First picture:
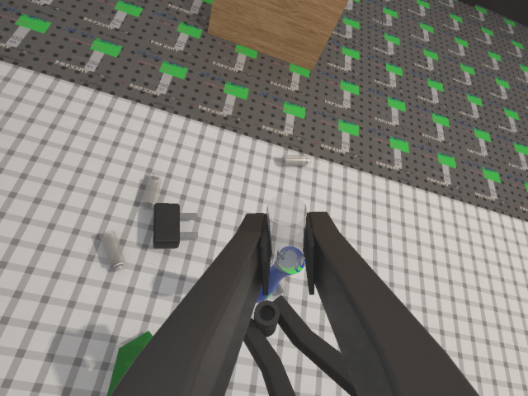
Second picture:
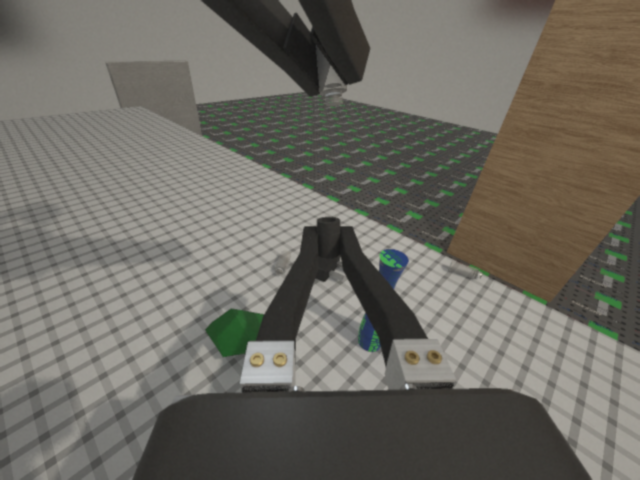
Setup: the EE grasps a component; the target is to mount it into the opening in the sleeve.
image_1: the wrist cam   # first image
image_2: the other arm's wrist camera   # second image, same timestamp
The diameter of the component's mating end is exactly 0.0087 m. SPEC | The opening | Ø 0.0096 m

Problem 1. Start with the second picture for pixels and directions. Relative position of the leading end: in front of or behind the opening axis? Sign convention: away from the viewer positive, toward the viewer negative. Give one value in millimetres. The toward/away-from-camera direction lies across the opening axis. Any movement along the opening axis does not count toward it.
-3.5
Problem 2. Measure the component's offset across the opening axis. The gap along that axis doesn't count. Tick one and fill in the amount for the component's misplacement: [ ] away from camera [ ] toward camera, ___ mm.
Toward camera, 3.5 mm
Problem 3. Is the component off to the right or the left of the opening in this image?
The right
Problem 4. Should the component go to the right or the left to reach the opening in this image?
The left
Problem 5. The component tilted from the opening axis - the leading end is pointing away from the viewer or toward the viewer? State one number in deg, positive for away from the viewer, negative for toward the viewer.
-6
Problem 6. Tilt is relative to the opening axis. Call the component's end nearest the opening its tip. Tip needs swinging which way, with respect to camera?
Away from the camera.
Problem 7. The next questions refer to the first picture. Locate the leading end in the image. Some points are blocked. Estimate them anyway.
x=287, y=263
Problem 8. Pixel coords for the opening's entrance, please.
x=267, y=312
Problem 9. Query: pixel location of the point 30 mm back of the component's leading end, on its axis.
x=286, y=223
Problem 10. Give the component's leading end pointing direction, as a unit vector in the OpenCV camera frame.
[0.04, 0.64, 0.77]
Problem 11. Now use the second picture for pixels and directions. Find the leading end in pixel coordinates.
x=334, y=104
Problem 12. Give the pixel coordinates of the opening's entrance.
x=328, y=219
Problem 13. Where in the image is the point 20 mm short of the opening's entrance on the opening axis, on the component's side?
x=328, y=187
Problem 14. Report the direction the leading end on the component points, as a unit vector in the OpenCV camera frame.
[0.09, 0.96, 0.27]
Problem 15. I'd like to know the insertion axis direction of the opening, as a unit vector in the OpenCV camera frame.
[0.03, 0.92, 0.38]
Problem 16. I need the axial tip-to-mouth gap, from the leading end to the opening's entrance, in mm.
64.4 mm
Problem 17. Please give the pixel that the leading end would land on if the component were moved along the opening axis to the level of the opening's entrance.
x=334, y=221
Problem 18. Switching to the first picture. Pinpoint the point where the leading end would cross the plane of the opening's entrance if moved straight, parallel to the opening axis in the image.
x=275, y=314
